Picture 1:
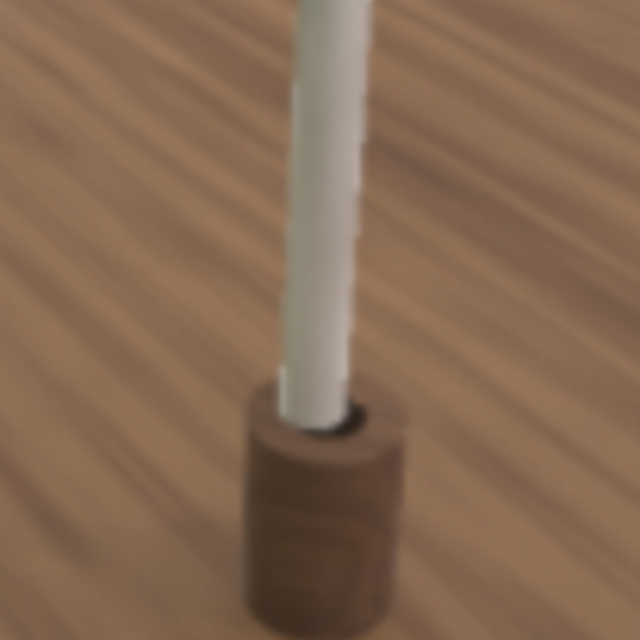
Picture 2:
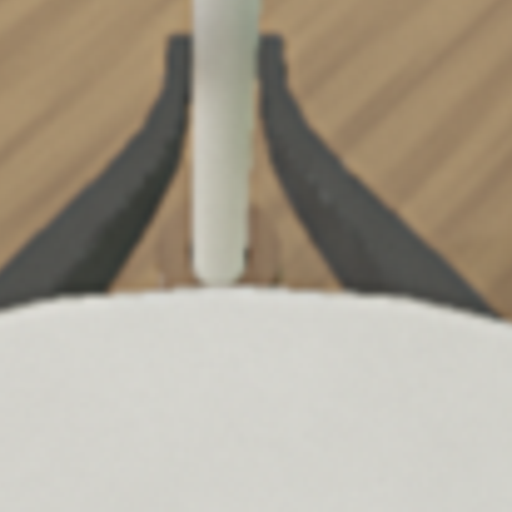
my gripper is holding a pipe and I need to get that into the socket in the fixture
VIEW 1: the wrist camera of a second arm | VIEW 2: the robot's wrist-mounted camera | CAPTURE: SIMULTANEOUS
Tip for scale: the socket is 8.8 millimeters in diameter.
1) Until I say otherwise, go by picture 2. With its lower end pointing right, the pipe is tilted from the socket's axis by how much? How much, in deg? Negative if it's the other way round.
-1
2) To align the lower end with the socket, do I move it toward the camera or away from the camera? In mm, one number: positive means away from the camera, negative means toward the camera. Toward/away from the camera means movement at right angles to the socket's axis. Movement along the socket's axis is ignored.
1.8
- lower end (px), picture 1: [311, 410]
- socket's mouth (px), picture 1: [327, 414]
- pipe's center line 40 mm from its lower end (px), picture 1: [329, 89]
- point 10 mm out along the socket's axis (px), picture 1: [332, 339]
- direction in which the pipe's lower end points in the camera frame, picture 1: [-0.03, 0.88, 0.46]
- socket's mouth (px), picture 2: [218, 251]
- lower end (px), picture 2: [218, 262]
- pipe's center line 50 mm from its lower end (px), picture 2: [223, 105]
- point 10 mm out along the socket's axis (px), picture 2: [218, 224]
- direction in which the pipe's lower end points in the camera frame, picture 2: [-0.02, 0.56, 0.83]
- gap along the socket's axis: 0.2 mm
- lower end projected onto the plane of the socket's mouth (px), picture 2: [218, 263]
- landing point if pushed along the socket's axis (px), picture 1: [311, 411]
